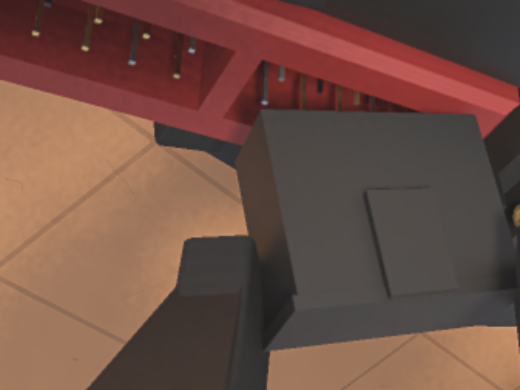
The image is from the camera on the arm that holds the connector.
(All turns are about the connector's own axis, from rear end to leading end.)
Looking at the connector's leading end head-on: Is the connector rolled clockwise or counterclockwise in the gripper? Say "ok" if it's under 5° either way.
counterclockwise

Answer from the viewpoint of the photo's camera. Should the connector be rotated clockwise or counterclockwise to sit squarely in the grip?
counterclockwise

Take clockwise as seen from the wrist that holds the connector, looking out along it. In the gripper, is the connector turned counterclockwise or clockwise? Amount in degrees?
clockwise, 24.8°

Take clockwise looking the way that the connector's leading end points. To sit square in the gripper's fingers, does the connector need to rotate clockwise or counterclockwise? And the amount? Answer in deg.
counterclockwise, 24.8°

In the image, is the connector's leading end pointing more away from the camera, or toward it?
away
